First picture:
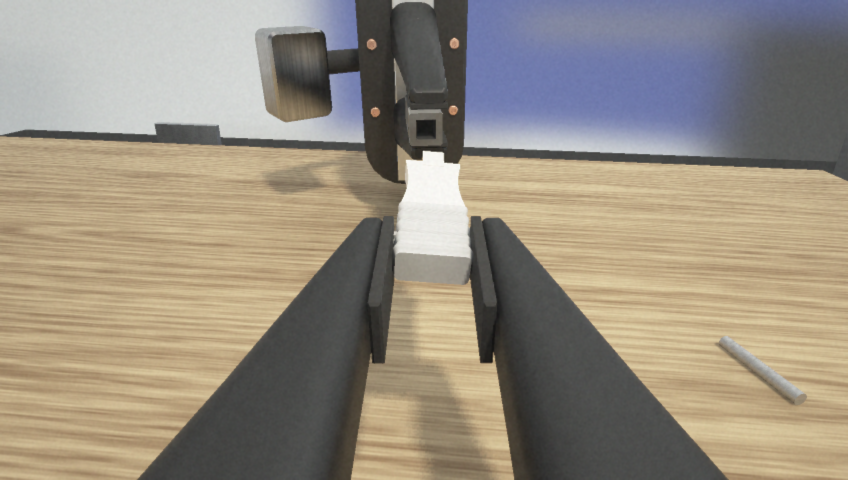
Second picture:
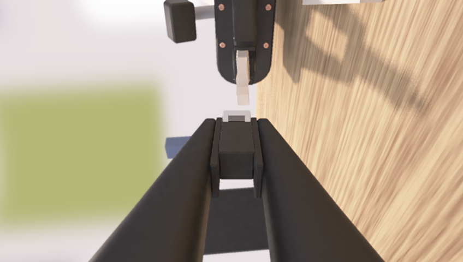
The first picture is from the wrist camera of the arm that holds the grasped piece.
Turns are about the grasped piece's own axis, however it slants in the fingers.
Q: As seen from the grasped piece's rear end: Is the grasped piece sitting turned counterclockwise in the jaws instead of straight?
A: No
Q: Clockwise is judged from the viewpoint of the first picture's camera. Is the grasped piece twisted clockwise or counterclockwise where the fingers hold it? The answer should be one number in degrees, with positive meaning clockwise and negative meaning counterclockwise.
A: 5
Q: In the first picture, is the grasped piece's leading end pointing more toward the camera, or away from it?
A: Away
